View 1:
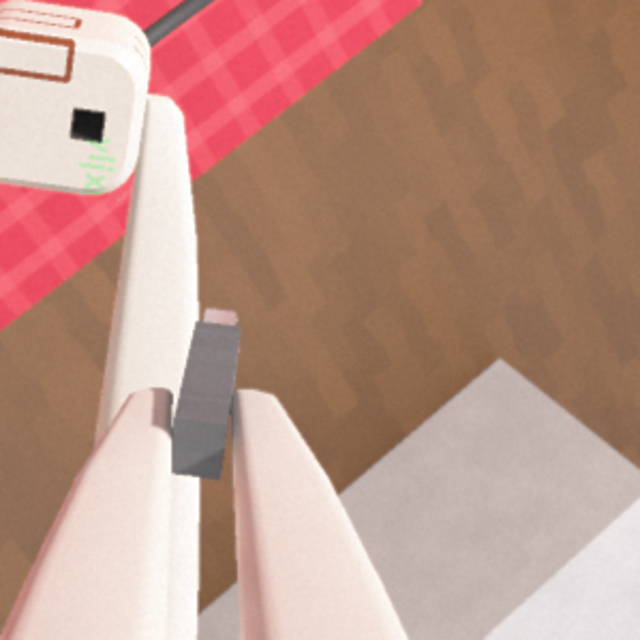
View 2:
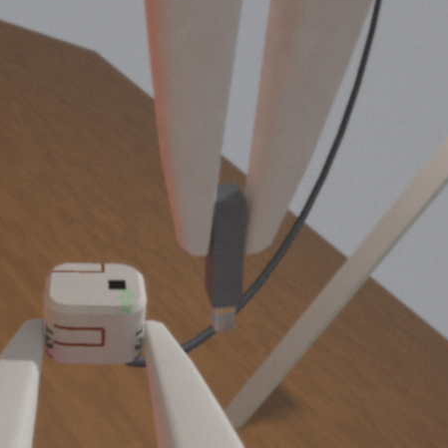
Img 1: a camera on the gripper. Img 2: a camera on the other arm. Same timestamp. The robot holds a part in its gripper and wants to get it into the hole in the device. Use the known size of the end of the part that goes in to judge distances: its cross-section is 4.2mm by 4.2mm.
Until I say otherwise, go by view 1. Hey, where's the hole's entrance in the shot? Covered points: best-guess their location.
[87, 125]
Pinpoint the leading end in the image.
[219, 323]
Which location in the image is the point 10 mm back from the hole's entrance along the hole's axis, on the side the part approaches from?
[81, 151]
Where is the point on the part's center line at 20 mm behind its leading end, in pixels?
[206, 400]
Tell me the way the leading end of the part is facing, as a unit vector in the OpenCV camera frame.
[0.07, -0.31, 0.95]
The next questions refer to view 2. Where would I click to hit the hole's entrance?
[117, 284]
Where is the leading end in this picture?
[222, 324]
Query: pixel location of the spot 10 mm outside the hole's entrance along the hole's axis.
[118, 249]
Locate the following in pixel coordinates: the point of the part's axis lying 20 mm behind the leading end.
[224, 241]
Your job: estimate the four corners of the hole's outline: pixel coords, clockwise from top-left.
[107, 279], [125, 280], [126, 289], [108, 289]
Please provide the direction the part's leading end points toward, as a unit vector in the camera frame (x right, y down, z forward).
[0.07, 0.90, 0.44]
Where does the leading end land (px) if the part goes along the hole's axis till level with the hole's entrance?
[219, 346]
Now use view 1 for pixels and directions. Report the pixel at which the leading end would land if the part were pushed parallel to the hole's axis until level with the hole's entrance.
[219, 304]
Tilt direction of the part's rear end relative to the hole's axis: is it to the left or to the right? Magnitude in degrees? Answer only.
Left, 6 degrees
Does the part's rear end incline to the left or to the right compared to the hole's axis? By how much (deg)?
Left, 6 degrees
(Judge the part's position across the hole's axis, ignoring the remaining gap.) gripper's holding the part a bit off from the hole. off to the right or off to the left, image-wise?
to the right
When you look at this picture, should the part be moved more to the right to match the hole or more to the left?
left
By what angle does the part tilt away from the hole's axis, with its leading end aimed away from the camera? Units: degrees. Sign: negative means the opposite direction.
0
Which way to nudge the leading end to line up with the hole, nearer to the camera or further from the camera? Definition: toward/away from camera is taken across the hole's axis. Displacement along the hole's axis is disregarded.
Nearer
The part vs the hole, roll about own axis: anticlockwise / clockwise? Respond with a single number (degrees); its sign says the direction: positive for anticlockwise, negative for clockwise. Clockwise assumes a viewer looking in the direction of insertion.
3
